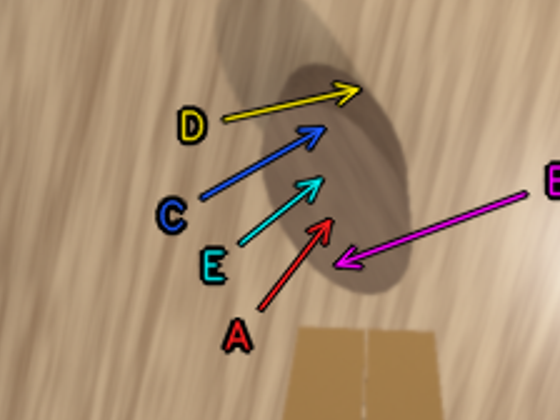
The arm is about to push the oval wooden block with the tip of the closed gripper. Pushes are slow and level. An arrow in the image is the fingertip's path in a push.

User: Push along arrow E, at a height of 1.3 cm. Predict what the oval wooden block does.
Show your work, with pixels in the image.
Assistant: The push goes from (240, 243) to (319, 180).
In the image, it goes mostly right.
The center of mass is at (341, 171). Projected to the push's height, it's at (342, 161).
The push's line passes through the center of mass.
Pushing right, through the center of mass, slides it with almost no turn.
Answer: It slides along with almost no turn.
